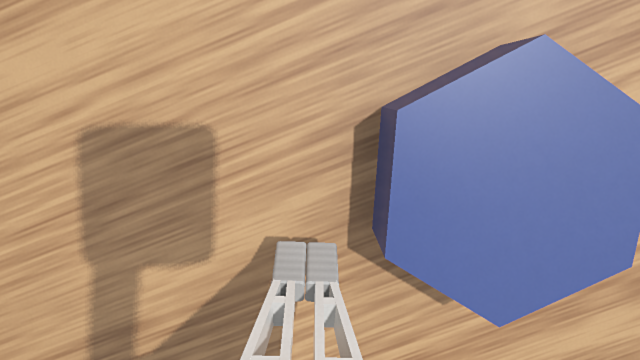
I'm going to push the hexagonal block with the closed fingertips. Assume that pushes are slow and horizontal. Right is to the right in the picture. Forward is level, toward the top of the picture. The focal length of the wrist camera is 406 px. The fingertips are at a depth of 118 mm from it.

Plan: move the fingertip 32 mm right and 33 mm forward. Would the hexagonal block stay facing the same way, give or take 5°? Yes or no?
No

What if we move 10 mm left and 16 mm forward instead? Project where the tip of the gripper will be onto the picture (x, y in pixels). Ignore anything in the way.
[269, 198]
